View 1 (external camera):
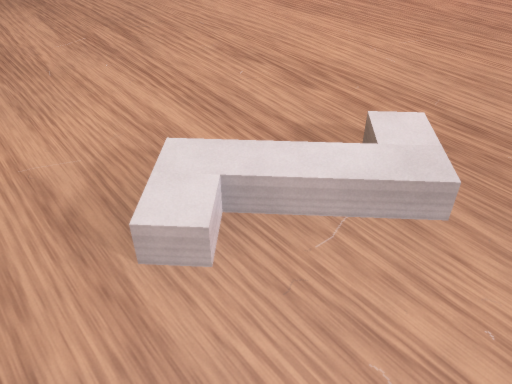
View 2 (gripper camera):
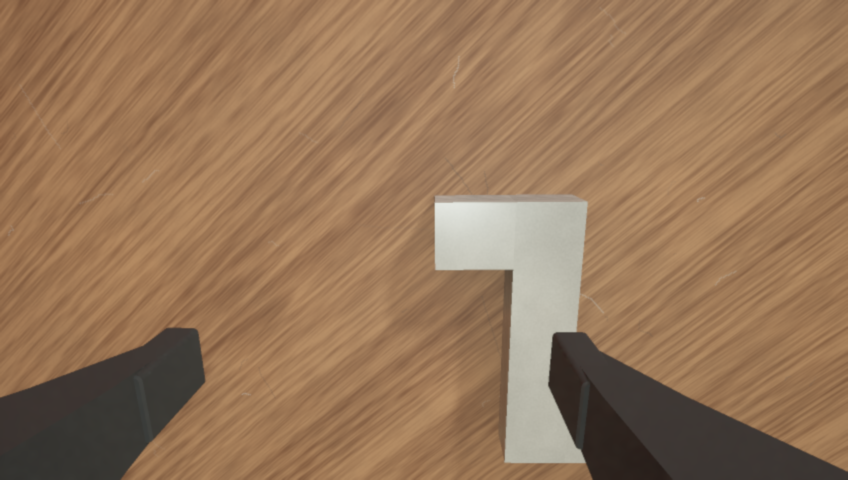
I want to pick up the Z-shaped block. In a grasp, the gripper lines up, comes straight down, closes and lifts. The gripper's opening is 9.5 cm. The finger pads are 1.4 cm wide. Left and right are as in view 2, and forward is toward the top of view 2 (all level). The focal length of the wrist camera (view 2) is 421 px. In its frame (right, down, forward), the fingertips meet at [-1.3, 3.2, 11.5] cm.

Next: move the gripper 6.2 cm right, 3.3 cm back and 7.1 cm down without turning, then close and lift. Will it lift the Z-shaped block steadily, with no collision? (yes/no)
yes

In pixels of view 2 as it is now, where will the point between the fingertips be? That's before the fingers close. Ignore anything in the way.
[534, 342]

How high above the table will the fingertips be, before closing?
1.5 cm
